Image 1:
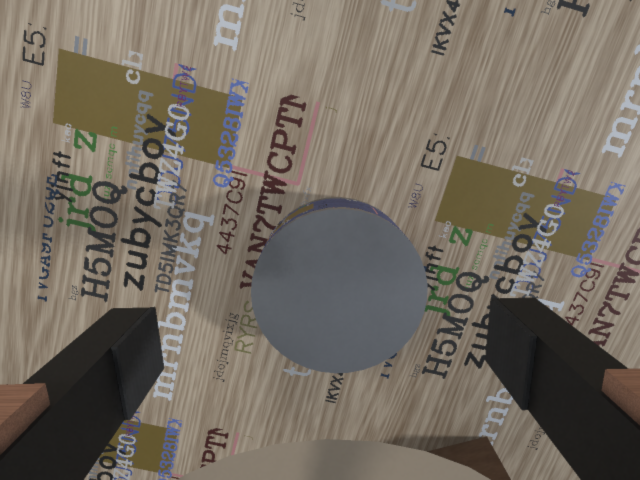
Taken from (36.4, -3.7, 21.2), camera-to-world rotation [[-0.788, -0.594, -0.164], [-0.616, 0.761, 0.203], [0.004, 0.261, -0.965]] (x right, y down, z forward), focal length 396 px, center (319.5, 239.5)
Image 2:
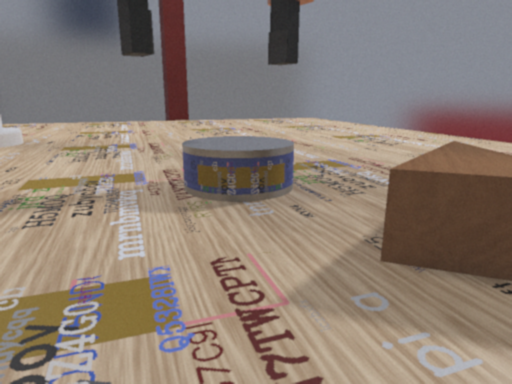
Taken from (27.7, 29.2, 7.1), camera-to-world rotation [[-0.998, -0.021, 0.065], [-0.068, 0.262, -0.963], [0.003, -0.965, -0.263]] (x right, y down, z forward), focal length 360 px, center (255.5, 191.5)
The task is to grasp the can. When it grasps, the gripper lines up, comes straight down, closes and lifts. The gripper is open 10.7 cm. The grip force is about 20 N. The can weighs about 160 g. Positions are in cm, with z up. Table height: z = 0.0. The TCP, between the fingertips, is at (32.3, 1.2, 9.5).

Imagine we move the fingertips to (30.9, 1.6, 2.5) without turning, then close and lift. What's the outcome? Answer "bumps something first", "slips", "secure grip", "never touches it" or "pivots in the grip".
secure grip

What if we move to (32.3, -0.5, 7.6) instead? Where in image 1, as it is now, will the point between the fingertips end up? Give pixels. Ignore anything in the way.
(352, 275)

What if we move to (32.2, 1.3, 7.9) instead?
(326, 316)
